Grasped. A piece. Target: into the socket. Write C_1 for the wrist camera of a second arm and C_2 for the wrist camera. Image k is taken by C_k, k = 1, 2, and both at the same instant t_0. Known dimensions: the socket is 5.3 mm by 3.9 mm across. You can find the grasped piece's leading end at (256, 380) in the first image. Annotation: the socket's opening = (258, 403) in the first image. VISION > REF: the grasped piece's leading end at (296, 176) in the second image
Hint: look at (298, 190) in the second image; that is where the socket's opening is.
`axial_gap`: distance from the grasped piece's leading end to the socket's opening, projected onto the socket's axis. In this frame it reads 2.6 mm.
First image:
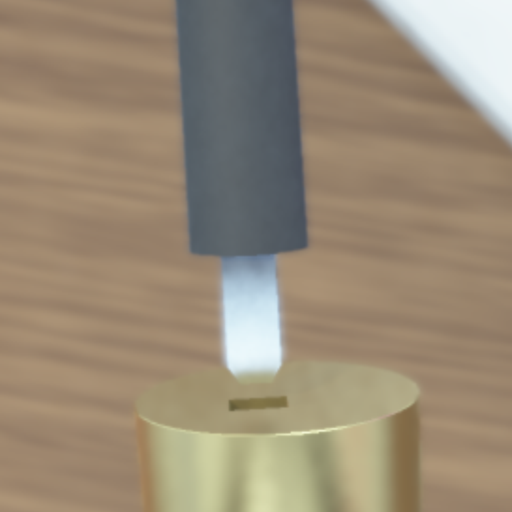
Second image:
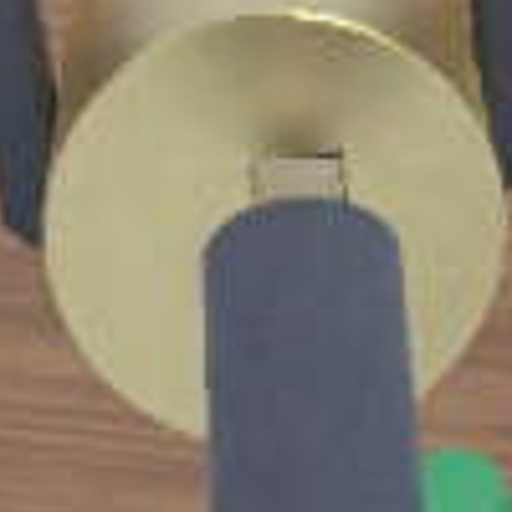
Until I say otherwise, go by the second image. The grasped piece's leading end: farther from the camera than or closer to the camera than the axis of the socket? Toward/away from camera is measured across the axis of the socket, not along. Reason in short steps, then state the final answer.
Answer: The second image: tip at (296, 176), socket at (298, 190)
The first image: tip at (256, 380), socket at (258, 403)
Let g be the gap along the axis, d the offset away from the second image's camera, and s the offset to the right in the second image
s ≈ -0.1 mm
In the second image it looks -0.8 mm out along the axis: 0.36 g + 0.93 d = -0.8
In the first image it looks 2.0 mm out along the axis: 0.97 g + 0.26 d + 0.01 s = 2.0
Solving: g = 2.6 mm, d = -1.9 mm
So: closer
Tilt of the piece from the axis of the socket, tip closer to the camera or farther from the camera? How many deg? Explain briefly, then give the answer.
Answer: Tip at (296, 176)
30 mm back along its center line: (311, 411)
If it were straight, that would be at (311, 411)
The difference has a component of 0.0 px farther from the camera
At about 19.42 px/mm, that's 0.0 / 19.42 = 0.0 mm
Its rear end leans asin(0.0 / 30) = 0° that way
So: 0°
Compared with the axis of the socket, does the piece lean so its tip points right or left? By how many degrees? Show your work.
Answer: Tip at (296, 176)
30 mm back along its center line: (311, 411)
If it were straight, that would be at (311, 411)
The difference has a component of 0.0 px left
At about 21.38 px/mm, that's 0.0 / 21.38 = 0.0 mm
Its rear end leans asin(0.0 / 30) = 0° that way
So: 0°
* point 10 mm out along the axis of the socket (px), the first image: (251, 294)
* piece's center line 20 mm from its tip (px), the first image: (243, 151)
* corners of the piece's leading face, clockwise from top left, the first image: (241, 378), (273, 377), (272, 382), (239, 383)
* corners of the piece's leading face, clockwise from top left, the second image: (270, 159), (321, 157), (322, 191), (271, 194)
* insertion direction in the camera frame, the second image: [0.02, -0.55, 0.84]
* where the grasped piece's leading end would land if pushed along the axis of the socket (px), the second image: (295, 158)
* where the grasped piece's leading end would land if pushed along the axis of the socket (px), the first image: (258, 408)
